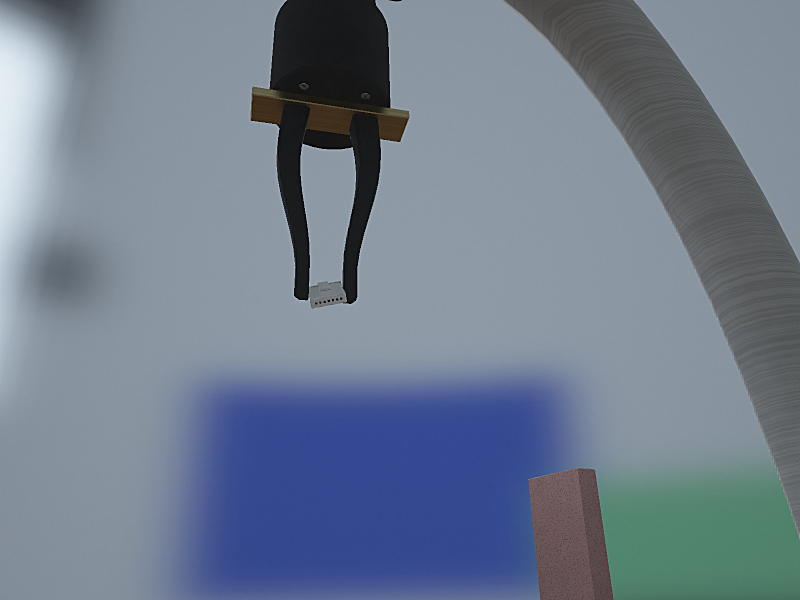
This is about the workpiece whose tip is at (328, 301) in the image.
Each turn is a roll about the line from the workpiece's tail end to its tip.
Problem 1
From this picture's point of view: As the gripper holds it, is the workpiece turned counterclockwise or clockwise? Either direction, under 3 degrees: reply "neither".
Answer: counterclockwise
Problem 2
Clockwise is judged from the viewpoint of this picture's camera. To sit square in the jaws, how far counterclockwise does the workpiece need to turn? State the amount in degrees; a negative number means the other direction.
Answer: -16
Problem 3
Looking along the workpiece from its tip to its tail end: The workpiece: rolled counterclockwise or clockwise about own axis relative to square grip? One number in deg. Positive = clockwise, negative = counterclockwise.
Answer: -16
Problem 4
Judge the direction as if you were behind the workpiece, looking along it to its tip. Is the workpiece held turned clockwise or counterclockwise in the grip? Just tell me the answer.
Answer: clockwise
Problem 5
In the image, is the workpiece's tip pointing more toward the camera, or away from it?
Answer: toward
